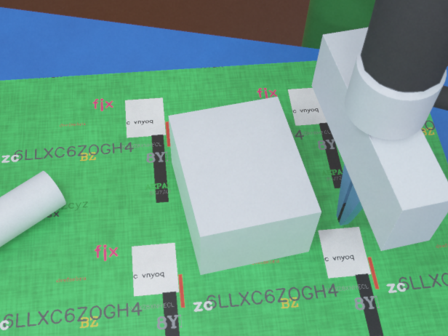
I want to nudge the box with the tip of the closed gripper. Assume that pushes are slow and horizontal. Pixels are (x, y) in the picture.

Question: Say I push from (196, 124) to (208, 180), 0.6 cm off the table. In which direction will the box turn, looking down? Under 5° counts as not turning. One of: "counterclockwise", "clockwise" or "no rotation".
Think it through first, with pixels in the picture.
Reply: In the picture, it goes mostly down.
The center of mass is at (239, 184). Projected to the push's height, it's at (238, 201).
The push's line passes left of the center of mass.
Pushing down, left of the center of mass, turns it counterclockwise.
Answer: counterclockwise
